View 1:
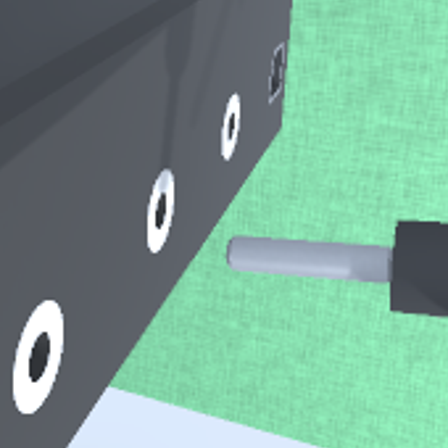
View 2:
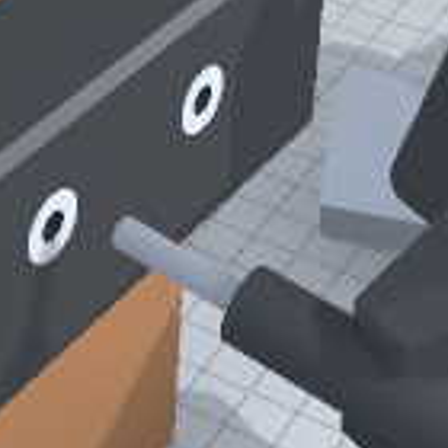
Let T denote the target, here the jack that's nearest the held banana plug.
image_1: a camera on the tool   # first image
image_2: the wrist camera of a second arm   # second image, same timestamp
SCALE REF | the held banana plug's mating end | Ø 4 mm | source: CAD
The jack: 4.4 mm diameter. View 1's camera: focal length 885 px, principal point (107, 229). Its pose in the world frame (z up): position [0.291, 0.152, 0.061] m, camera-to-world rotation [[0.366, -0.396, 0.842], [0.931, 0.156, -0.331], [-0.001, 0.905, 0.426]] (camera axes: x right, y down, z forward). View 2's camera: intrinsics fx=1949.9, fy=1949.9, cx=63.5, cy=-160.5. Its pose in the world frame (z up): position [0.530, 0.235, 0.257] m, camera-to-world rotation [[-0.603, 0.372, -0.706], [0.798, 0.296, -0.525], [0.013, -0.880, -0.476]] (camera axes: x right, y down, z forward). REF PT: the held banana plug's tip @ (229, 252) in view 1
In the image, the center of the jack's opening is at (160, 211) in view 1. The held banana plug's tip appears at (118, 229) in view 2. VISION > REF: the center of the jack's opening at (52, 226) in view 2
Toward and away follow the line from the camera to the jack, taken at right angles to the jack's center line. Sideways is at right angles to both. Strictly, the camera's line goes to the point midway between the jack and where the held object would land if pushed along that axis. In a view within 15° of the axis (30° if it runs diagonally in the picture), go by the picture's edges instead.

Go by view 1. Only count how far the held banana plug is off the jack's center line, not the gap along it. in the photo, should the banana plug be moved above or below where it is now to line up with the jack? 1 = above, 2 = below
1

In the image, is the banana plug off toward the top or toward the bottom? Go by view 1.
Bottom

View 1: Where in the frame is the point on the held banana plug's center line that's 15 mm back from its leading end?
(365, 263)

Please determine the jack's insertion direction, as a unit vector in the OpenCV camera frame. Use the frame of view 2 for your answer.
[-0.80, -0.30, 0.53]

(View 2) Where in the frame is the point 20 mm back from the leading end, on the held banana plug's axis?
(259, 312)

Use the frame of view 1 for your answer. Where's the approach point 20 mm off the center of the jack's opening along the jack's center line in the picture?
(334, 238)

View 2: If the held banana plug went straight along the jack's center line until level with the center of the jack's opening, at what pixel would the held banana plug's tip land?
(59, 200)

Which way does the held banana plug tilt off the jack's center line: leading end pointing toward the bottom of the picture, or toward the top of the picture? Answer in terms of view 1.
Down

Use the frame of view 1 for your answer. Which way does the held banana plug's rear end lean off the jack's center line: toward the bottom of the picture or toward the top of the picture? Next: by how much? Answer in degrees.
5.0° up

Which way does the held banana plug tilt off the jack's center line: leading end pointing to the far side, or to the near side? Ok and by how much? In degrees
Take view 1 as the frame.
2.1° to the far side

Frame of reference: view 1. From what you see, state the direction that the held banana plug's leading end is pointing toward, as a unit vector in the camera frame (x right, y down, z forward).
[-0.93, -0.07, 0.36]

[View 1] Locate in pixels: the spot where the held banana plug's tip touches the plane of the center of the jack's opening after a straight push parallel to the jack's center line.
(156, 240)

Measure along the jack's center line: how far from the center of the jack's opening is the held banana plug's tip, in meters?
0.0087 m

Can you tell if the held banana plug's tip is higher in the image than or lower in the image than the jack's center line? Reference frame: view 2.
Higher
